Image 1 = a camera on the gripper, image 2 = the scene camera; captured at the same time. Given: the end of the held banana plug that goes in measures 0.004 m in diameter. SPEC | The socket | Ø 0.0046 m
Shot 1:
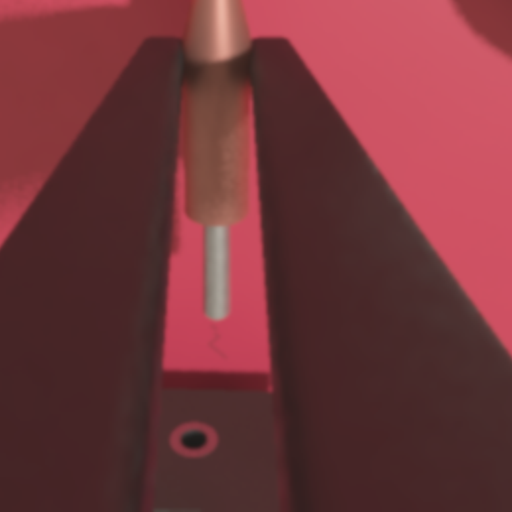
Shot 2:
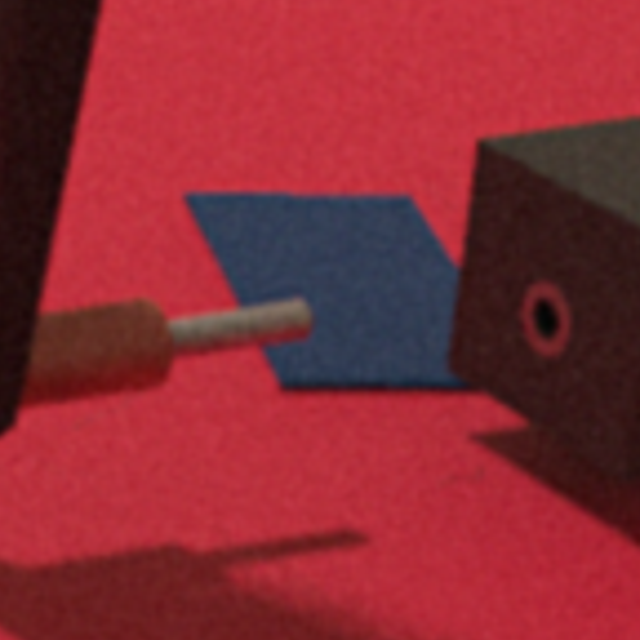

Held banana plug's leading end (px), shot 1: (216, 314)
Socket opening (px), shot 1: (193, 439)
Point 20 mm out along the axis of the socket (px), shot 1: (192, 337)
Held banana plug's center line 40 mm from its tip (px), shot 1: (216, 67)
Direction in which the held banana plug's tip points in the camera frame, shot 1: [0.00, 0.93, 0.37]
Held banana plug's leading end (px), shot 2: (306, 319)
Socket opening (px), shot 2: (546, 318)
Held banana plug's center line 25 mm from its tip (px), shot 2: (87, 352)
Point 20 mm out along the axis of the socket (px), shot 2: (377, 345)
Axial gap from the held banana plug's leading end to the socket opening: 26.1 mm
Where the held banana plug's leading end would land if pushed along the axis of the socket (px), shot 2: (527, 285)
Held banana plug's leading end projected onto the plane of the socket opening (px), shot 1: (216, 450)

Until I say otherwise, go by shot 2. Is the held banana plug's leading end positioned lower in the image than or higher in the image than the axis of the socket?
Higher

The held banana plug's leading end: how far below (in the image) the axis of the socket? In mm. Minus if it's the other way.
-3.7

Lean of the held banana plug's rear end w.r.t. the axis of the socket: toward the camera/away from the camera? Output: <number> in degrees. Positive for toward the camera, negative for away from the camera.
0

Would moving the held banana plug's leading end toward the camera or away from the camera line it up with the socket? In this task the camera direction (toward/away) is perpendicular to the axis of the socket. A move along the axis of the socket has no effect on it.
Toward

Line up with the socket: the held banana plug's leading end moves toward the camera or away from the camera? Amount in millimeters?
Toward, 2.3 mm
